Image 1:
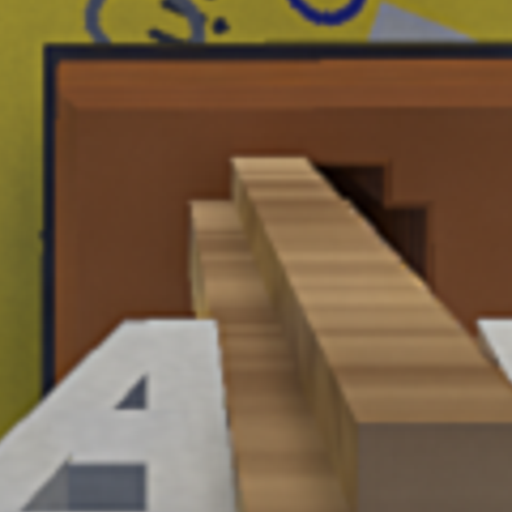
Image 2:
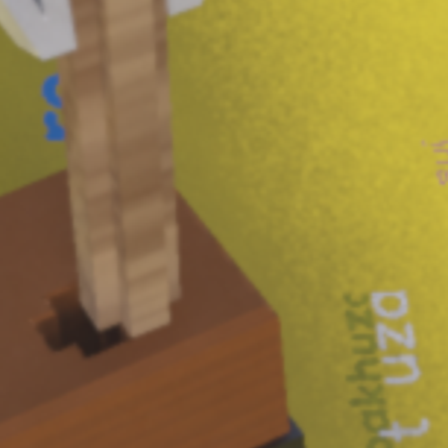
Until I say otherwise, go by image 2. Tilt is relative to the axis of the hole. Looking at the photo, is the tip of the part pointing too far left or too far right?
It's pointing too far left.

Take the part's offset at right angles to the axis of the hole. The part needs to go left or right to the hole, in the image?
Left

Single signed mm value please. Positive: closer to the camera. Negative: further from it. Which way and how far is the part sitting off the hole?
-0.9
